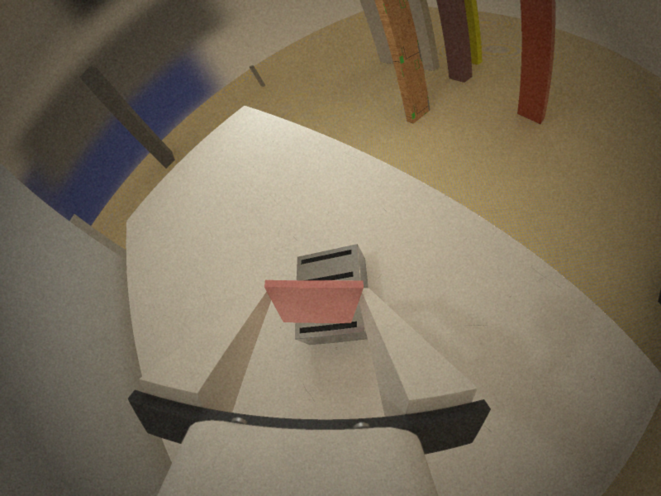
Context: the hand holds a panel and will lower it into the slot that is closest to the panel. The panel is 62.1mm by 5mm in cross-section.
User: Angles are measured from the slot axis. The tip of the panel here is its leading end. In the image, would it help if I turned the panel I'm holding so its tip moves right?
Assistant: Yes
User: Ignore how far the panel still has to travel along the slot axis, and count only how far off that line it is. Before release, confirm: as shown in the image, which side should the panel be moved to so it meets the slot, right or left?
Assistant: Left
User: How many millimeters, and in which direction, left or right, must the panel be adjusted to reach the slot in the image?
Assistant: 2.7 mm, left
